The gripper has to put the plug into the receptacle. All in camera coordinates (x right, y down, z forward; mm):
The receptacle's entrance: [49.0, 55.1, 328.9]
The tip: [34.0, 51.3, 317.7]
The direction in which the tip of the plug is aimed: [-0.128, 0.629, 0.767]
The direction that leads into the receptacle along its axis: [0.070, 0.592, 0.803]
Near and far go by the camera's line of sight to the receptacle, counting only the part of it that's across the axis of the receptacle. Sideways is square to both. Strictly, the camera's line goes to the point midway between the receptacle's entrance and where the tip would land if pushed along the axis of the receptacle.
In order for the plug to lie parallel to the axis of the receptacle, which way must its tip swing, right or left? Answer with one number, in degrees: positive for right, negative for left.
11
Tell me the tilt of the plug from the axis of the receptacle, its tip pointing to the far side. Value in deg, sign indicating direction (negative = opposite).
-5
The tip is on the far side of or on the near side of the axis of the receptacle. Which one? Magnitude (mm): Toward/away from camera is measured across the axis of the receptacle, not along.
5.4 mm to the near side
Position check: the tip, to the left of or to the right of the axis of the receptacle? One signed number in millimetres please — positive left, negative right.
13.5
